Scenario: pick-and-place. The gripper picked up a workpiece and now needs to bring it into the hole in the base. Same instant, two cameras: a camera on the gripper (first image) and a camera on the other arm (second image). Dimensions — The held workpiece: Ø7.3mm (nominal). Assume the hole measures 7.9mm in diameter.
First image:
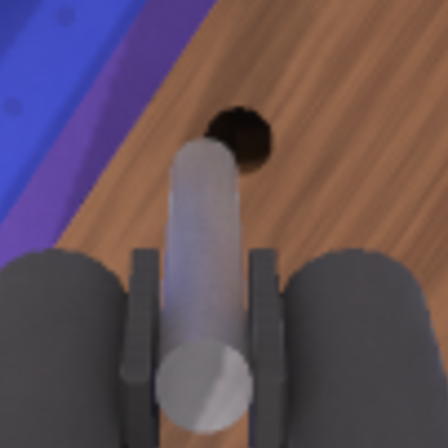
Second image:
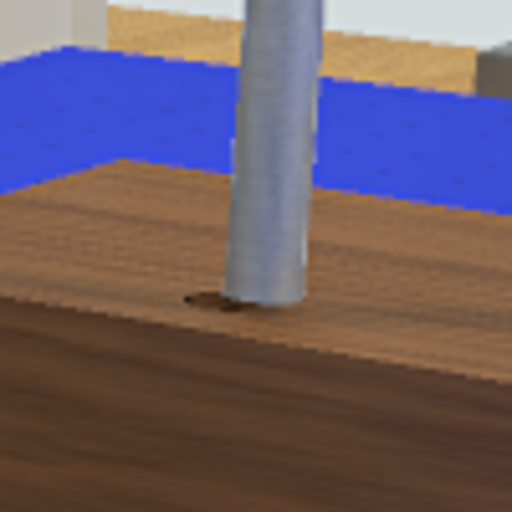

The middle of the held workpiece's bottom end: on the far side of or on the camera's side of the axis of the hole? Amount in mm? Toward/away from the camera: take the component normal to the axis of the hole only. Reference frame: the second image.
4 mm to the camera's side
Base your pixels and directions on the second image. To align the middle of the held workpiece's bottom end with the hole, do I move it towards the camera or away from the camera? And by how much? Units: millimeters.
4 mm away
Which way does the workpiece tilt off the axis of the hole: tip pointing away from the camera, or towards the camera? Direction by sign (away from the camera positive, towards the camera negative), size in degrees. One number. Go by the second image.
-4.4
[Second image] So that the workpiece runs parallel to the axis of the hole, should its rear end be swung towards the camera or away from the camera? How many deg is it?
4.4° towards
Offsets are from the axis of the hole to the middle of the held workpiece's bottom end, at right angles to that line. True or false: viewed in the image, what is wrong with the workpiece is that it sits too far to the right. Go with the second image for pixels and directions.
True
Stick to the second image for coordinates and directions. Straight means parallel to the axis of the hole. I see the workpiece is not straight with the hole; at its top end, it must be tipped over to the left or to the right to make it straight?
It must be tipped to the left.
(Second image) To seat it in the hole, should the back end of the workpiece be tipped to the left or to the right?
left
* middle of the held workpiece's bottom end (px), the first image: (204, 170)
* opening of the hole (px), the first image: (238, 141)
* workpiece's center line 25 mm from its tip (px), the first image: (204, 230)
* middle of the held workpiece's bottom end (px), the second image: (263, 297)
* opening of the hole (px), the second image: (226, 301)
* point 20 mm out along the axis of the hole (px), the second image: (233, 86)
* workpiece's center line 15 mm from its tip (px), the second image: (275, 133)
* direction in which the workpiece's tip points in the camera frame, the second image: [-0.08, 0.98, 0.18]
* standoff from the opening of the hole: 1 mm
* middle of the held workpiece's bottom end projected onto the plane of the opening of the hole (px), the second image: (262, 311)
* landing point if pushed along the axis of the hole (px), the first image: (204, 167)
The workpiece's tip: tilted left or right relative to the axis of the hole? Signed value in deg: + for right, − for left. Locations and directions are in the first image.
-4.2
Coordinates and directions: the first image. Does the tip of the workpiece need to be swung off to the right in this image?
Yes.
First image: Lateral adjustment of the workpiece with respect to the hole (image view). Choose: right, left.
Right
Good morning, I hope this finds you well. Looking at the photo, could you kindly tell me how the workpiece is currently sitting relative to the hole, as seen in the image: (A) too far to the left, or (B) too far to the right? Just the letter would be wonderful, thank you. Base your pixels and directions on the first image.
A
